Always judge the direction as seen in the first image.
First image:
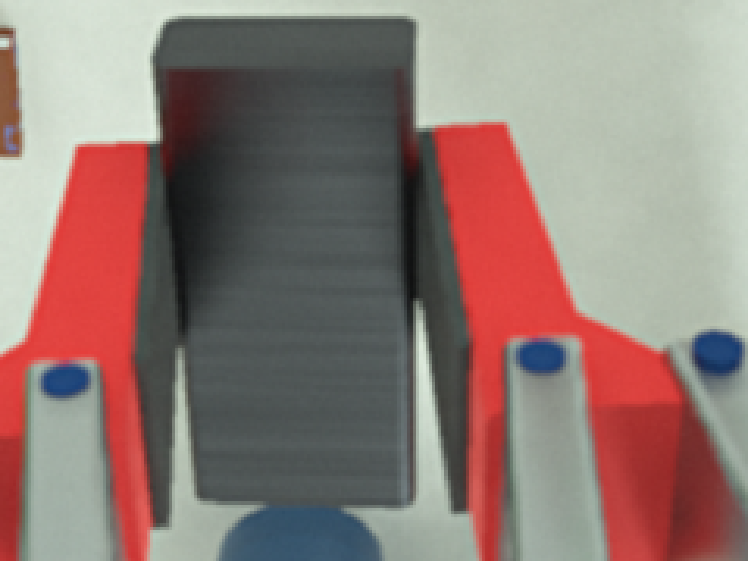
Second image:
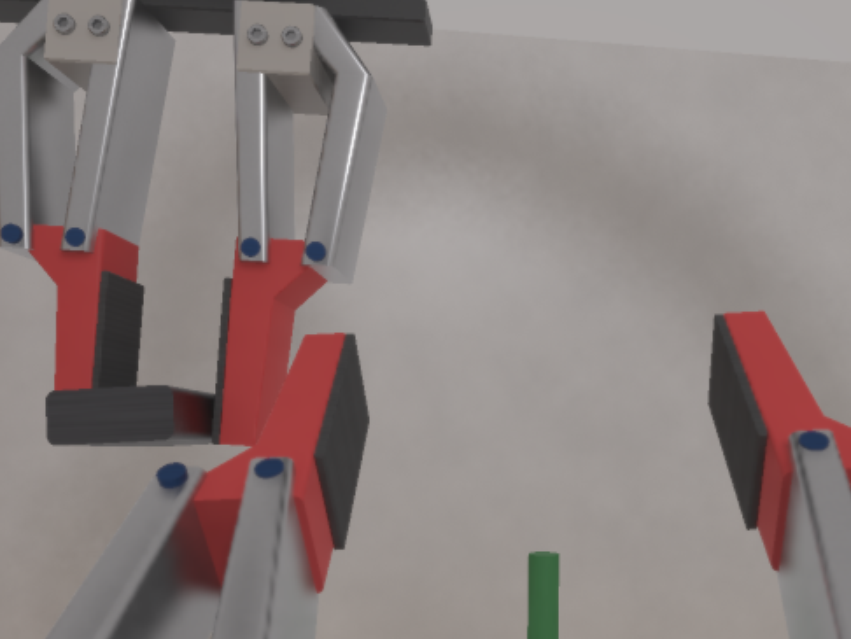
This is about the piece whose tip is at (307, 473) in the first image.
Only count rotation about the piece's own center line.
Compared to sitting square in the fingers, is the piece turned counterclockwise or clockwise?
clockwise
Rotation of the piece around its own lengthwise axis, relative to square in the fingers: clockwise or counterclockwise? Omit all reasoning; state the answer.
clockwise
